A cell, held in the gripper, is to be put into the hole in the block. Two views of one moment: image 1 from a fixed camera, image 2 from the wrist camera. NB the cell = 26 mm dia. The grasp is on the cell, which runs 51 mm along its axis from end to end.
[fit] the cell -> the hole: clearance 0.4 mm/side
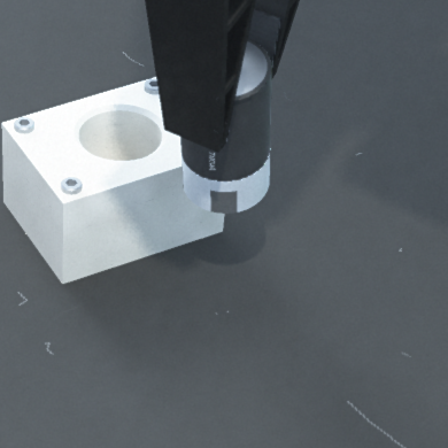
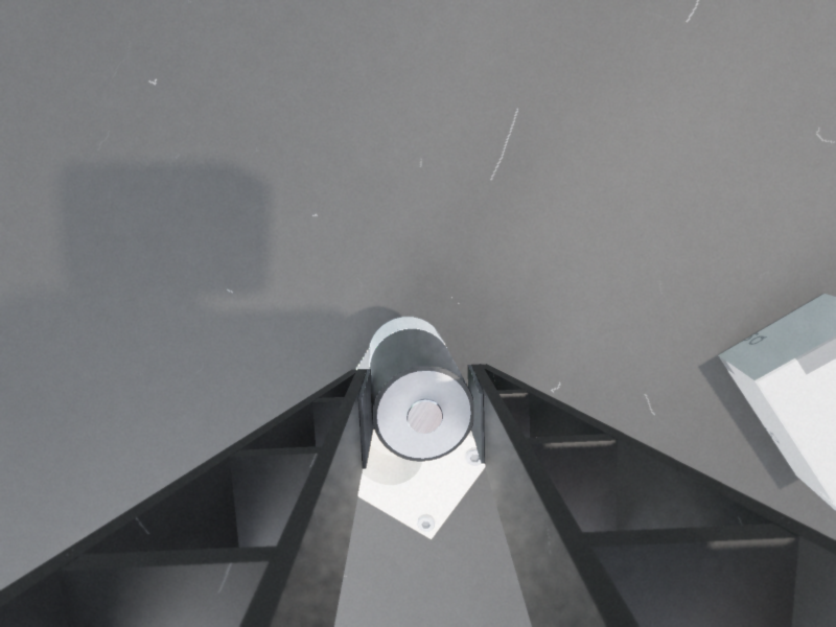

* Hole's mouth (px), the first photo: (120, 131)
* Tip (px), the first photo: (225, 180)
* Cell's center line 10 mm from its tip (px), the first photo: (225, 159)
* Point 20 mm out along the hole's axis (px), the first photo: (122, 81)
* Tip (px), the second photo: (406, 353)
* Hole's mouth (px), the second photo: (387, 455)
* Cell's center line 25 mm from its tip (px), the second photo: (414, 379)
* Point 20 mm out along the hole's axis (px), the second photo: (378, 486)
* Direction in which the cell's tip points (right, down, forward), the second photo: [-0.11, -0.23, 0.97]
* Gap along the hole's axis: 3.7 mm
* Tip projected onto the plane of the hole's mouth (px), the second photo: (407, 350)
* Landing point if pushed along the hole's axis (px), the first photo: (224, 190)

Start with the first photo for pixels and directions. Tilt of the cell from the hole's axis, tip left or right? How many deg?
4.4° right

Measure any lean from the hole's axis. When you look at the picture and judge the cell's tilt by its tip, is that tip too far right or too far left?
The tip is too far right.

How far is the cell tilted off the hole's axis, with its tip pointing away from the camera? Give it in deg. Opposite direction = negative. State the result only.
10.8

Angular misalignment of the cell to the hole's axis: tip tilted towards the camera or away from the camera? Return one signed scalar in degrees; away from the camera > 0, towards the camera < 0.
10.8

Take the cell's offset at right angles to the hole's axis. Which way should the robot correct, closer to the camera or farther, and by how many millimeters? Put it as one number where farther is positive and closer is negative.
+25.9 mm

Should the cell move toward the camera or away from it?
away

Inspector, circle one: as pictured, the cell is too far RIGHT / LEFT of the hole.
Right

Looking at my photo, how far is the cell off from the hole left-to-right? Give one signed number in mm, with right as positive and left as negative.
+33.4 mm
